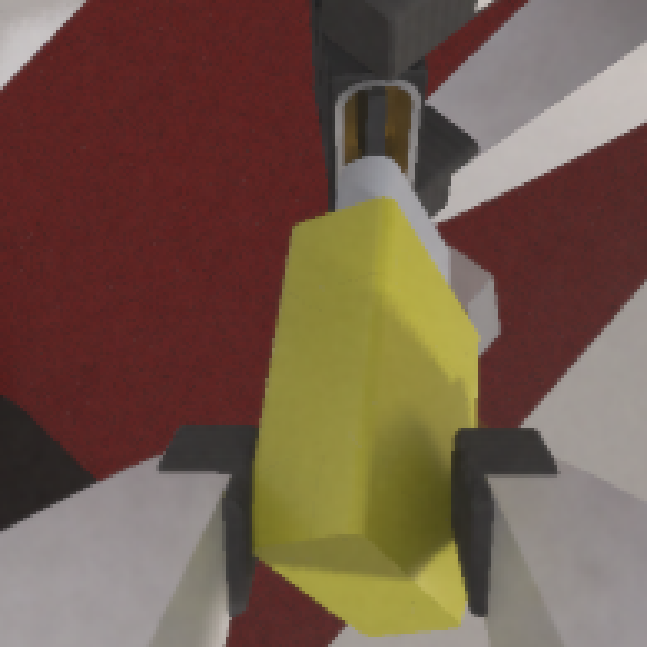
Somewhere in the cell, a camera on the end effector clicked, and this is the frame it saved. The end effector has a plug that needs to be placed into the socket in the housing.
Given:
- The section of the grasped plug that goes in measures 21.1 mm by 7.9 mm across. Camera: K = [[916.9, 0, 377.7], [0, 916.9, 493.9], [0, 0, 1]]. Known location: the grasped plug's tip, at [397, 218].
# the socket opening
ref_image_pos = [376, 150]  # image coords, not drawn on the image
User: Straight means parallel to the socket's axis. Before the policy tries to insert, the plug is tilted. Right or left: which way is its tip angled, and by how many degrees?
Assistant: Right, 11 degrees

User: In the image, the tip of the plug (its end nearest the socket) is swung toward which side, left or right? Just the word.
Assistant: right

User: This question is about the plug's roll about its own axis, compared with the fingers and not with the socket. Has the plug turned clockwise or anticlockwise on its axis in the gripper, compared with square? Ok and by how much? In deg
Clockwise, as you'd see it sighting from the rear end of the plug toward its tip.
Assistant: Anticlockwise, 28°

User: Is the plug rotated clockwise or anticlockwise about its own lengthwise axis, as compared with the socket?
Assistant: Anticlockwise

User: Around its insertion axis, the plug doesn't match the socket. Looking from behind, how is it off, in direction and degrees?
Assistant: Counter-clockwise by 28°

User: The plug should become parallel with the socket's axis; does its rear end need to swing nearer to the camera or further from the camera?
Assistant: Further

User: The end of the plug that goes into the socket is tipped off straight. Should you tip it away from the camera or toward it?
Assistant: toward

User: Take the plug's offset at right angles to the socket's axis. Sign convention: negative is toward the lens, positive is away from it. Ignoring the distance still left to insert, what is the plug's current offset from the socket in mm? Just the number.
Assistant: 1.7

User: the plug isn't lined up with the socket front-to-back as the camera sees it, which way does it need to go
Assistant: forward, toward the camera

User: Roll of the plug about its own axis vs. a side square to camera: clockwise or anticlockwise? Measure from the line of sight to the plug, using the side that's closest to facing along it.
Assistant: Anticlockwise

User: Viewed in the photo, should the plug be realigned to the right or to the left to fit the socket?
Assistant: Left

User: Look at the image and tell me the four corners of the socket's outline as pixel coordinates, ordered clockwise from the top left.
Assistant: [343, 89], [414, 82], [404, 201], [344, 207]

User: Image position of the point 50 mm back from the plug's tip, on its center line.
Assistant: [365, 570]

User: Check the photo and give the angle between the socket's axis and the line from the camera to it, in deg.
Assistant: 49°

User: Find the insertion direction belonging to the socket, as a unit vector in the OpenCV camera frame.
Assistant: [-0.14, -0.92, 0.36]

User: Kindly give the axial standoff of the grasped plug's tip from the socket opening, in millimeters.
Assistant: 9.9 mm

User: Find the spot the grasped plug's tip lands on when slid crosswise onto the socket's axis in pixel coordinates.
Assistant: [387, 211]

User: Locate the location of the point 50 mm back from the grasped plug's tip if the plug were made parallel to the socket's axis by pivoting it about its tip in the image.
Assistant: [465, 588]

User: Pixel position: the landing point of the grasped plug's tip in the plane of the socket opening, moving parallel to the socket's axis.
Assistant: [386, 157]
